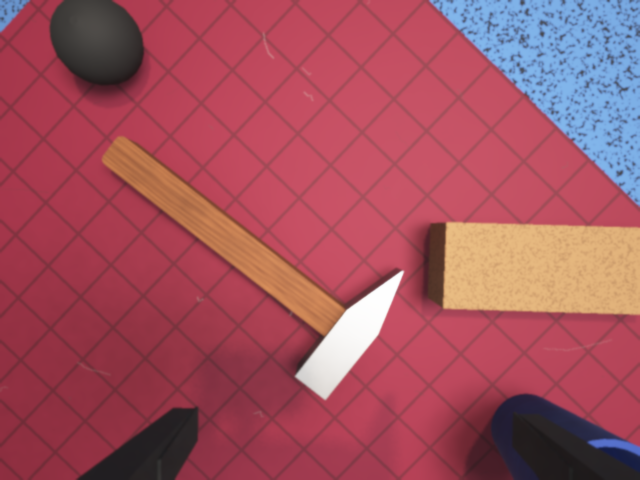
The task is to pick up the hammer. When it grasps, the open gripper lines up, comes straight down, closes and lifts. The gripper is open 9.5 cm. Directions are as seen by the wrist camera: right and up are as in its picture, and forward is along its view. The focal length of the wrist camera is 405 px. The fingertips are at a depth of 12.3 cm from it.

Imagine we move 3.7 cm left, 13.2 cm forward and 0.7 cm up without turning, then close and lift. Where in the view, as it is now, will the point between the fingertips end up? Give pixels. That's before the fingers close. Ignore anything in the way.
(277, 318)

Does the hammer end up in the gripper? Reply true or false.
false

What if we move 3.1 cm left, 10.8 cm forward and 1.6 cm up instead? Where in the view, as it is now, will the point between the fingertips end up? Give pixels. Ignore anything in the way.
(284, 310)

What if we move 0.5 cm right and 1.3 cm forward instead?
(367, 408)

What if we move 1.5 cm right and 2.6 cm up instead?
(405, 339)
